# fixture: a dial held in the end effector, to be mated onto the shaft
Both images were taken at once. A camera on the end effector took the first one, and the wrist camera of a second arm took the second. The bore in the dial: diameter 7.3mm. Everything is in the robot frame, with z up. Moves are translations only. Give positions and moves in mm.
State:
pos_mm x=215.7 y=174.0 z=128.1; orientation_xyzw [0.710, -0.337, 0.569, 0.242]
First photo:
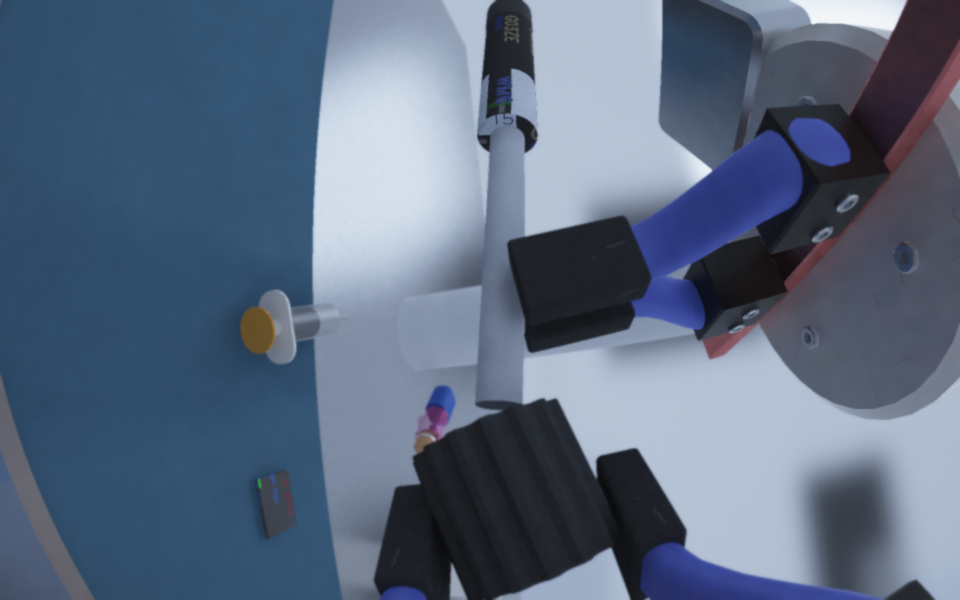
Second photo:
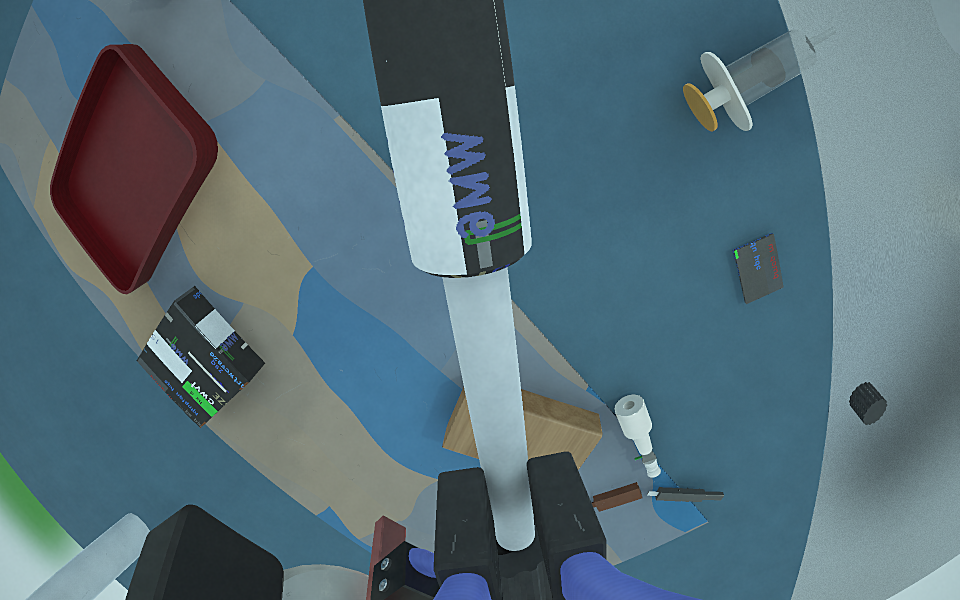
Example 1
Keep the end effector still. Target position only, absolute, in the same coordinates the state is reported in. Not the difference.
x=215.7 y=174.0 z=128.1
